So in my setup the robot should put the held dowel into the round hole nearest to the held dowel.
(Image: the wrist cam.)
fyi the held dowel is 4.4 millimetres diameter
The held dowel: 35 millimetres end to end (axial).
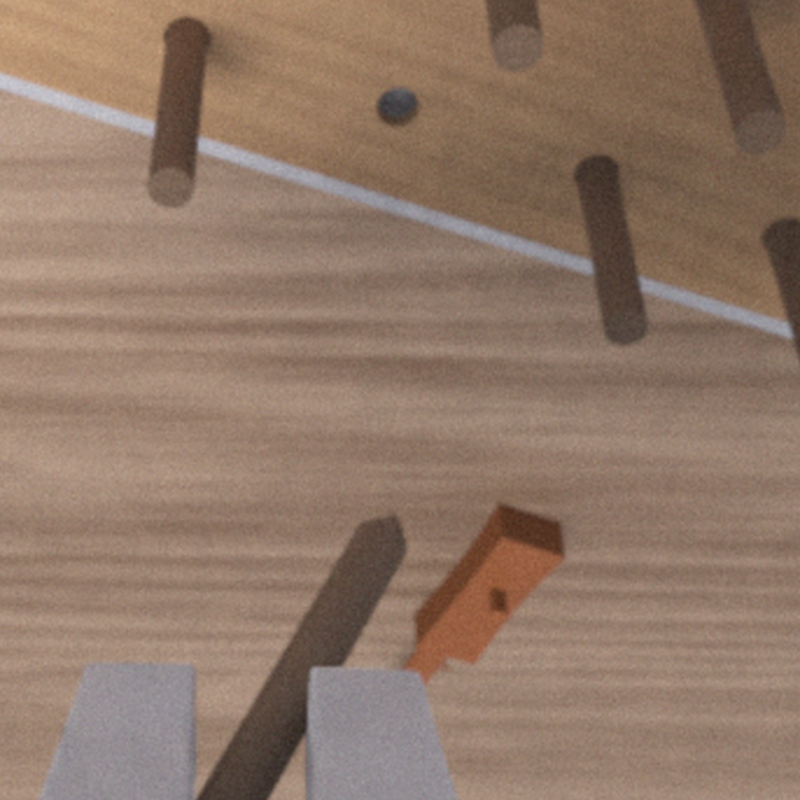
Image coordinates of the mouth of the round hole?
(398, 108)
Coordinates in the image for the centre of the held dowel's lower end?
(394, 519)
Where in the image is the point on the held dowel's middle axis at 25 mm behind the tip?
(261, 748)
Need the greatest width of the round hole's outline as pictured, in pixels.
43 px
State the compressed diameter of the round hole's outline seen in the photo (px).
38 px
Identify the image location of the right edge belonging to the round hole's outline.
(419, 106)
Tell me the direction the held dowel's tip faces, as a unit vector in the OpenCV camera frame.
[0.44, -0.68, 0.59]
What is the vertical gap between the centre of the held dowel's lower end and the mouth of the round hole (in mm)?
64.4 mm
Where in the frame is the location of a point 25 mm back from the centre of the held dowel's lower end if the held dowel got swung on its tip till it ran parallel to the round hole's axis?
(403, 777)
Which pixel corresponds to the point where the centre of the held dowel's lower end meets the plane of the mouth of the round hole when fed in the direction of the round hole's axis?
(377, 83)
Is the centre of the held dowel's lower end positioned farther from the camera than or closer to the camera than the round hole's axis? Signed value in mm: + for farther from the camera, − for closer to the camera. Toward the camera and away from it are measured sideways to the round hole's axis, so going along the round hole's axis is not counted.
-3.2
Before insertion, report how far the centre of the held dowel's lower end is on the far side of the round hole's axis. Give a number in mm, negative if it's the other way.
-3.2
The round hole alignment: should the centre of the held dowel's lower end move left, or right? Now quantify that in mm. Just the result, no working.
Right, 2.0 mm
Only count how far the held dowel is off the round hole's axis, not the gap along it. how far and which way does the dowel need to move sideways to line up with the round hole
2.0 mm right
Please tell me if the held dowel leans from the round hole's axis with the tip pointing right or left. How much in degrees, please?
Right, 23°
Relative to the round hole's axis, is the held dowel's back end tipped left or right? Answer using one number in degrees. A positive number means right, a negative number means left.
-23
